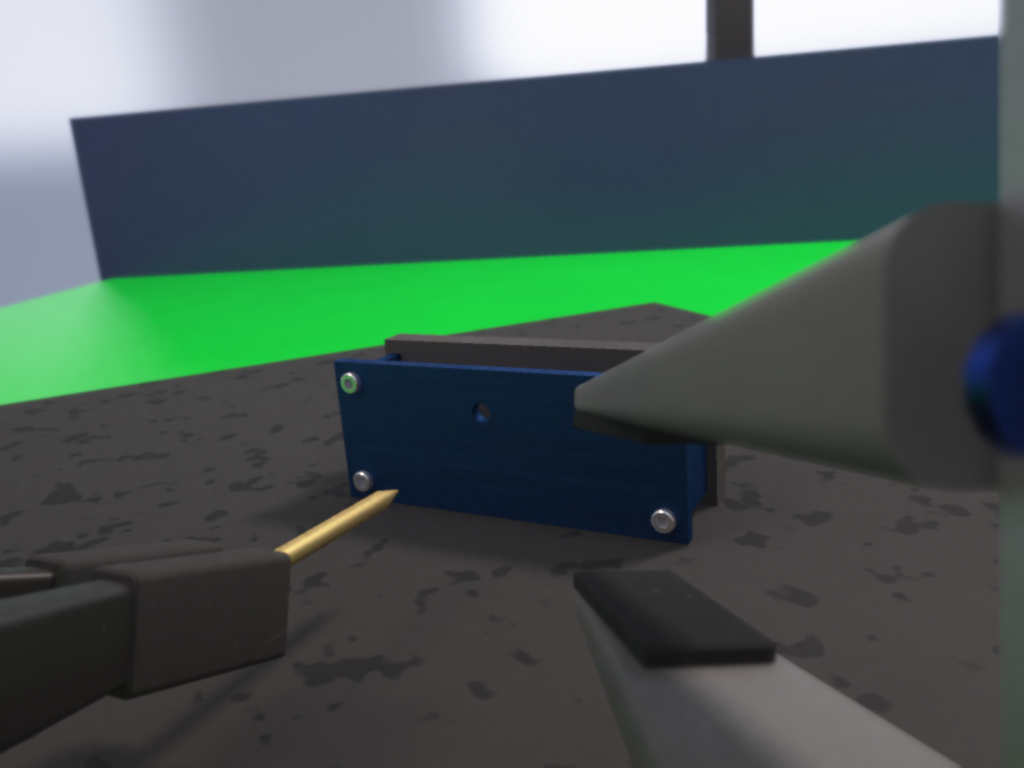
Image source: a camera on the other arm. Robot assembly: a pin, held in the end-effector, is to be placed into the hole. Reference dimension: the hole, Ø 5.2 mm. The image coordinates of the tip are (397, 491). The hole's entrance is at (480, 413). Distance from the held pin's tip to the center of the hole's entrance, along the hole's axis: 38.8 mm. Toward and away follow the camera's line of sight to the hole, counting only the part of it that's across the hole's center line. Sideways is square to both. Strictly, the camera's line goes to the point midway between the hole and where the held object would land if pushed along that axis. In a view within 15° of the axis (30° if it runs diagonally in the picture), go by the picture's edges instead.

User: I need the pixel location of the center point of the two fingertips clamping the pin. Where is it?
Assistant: (234, 595)
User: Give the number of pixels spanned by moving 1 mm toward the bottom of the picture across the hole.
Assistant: 4.0
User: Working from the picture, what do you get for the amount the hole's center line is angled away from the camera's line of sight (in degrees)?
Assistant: 34
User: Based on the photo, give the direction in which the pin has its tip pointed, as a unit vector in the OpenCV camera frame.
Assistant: [0.43, -0.22, 0.88]
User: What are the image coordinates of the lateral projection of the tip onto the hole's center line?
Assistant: (391, 467)
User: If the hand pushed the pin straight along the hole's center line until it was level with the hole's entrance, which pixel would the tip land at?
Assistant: (484, 433)
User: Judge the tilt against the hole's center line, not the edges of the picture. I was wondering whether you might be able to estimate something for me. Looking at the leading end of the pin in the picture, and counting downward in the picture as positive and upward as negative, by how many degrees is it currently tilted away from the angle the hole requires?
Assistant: +2°
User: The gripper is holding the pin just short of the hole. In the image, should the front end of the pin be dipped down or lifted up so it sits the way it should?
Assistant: up
